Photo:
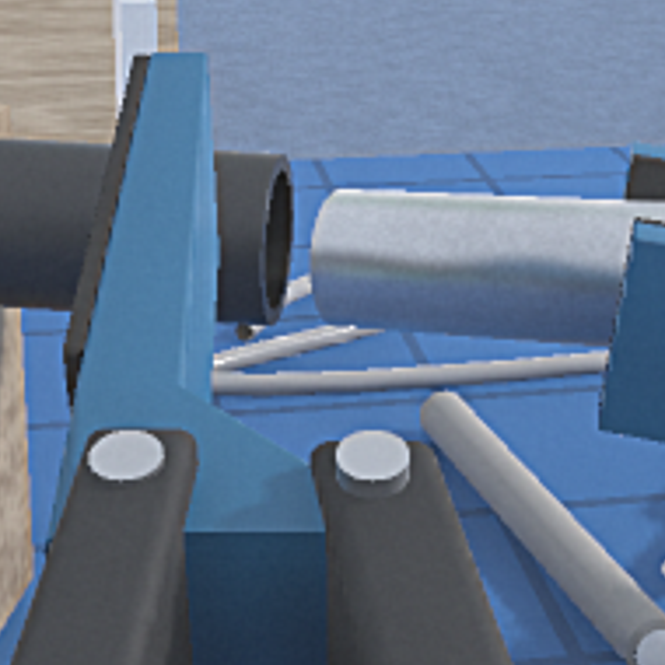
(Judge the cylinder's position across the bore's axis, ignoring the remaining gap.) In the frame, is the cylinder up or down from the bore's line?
It's down from the line in the frame.

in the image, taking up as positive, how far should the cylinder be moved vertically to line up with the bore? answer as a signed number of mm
+1.7 mm

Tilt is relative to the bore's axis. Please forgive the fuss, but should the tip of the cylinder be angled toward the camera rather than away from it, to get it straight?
Yes

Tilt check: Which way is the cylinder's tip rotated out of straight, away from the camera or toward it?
The tip is rotated 16.3° away from the camera.
